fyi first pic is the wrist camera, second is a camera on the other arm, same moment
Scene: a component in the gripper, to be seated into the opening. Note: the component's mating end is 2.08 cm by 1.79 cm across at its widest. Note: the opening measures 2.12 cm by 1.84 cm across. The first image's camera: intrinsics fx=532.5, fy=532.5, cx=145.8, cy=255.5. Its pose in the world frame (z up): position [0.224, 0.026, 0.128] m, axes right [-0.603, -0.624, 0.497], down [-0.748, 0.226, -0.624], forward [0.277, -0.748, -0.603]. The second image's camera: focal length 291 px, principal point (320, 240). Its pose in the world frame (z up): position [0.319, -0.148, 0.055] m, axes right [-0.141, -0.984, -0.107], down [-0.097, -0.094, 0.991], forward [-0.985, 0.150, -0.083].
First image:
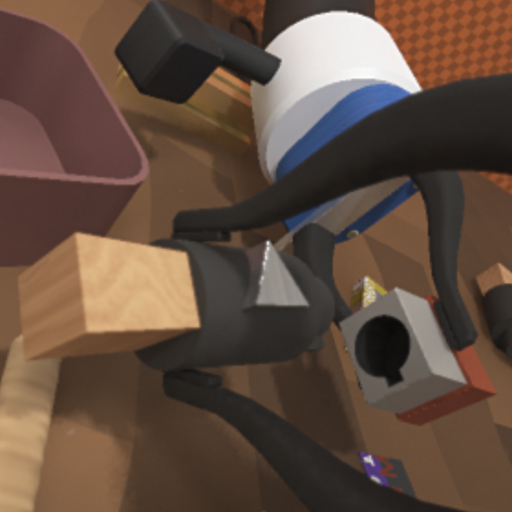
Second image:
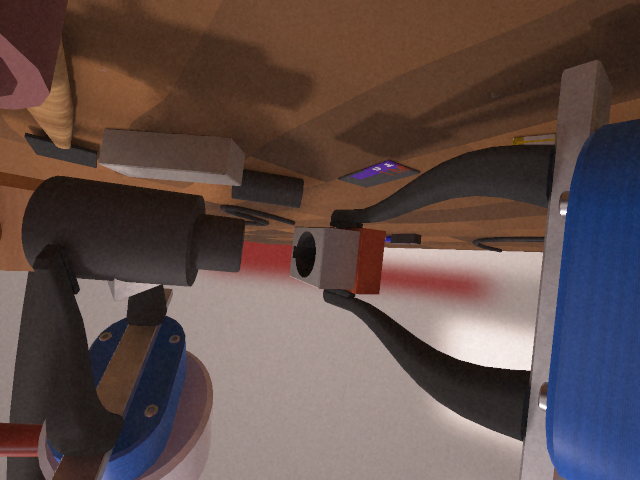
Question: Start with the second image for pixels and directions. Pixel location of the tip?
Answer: (242, 245)
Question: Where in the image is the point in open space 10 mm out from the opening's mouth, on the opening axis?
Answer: (281, 252)
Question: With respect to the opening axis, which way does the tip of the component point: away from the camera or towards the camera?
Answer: Towards
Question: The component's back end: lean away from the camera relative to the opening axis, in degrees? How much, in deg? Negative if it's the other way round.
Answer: 14.9
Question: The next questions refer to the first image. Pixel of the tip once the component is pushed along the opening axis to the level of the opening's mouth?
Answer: (369, 329)
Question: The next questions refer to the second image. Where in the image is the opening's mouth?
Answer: (305, 254)
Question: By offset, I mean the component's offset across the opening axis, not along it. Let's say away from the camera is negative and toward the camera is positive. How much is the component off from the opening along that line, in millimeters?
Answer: +6.4 mm
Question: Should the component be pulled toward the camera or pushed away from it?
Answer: pushed
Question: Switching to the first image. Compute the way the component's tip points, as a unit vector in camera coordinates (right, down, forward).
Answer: [0.80, 0.07, 0.60]
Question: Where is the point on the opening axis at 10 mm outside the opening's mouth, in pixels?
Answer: (358, 338)
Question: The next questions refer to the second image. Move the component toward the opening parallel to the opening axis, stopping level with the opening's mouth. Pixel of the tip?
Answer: (312, 251)
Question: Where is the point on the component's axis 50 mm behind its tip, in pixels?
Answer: (67, 227)
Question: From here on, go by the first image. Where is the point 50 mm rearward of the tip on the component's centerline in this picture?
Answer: (167, 304)
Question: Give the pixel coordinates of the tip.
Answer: (307, 307)
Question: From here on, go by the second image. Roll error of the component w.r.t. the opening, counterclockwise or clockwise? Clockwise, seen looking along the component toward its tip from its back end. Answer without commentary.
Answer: Clockwise
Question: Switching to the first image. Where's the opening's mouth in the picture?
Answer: (381, 345)
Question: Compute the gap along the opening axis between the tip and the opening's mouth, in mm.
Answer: 26.3 mm
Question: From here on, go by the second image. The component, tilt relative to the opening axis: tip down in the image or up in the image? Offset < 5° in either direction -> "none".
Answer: none
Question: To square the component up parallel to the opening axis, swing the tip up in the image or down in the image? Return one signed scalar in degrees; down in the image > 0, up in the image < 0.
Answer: -1.6
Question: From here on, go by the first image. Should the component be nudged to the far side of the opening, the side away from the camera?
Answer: No
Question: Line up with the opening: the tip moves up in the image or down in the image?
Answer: Down
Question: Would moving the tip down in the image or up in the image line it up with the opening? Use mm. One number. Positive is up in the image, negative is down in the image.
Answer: -3.4
